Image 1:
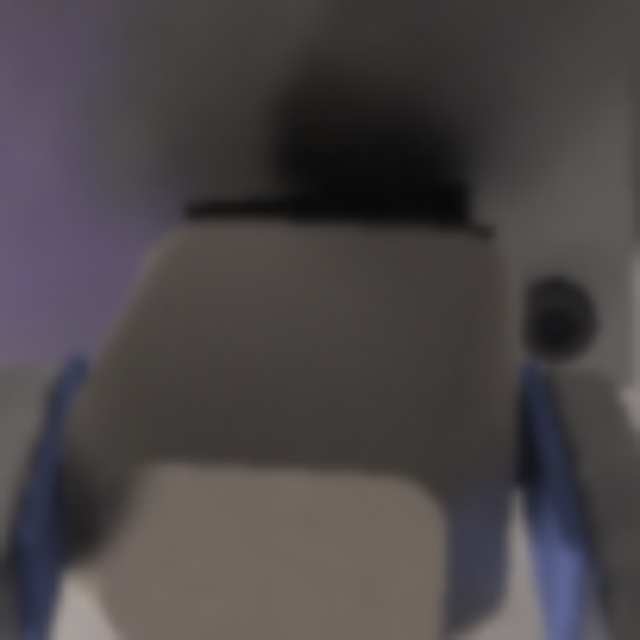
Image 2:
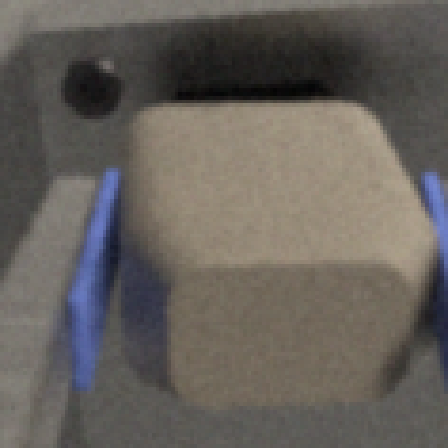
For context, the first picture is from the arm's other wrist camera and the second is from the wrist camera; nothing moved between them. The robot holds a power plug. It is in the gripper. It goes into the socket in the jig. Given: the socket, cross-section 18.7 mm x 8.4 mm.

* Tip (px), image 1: x=346, y=278
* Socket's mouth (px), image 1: x=332, y=254
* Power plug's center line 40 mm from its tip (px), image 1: x=270, y=568
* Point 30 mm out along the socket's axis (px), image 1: x=337, y=437
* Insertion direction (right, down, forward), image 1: [0.05, -0.40, 0.92]
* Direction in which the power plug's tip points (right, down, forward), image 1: [0.15, -0.41, 0.90]
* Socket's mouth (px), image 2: x=251, y=129
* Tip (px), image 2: x=241, y=144
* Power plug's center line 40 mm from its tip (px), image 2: x=290, y=335
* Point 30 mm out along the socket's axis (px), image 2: x=245, y=257
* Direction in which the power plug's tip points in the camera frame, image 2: [-0.05, -0.37, 0.93]
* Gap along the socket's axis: 4.4 mm
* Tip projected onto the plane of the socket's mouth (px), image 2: x=242, y=128
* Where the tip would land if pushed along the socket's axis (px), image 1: x=345, y=255
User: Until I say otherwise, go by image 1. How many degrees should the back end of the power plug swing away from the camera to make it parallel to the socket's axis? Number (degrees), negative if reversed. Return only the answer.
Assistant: 0
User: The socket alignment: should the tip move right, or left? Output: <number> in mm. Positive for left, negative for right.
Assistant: 0.9
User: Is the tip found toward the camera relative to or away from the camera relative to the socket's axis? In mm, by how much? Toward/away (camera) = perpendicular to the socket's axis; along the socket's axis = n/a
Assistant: Away, 0.1 mm
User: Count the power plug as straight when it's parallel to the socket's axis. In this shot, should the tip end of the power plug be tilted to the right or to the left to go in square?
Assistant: It should be tilted to the left.
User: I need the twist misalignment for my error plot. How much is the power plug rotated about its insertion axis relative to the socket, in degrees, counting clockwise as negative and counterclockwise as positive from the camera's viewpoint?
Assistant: -5°
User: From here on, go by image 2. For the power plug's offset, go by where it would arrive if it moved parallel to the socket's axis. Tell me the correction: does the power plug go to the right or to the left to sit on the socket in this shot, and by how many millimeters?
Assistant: To the right, 0.9 millimeters
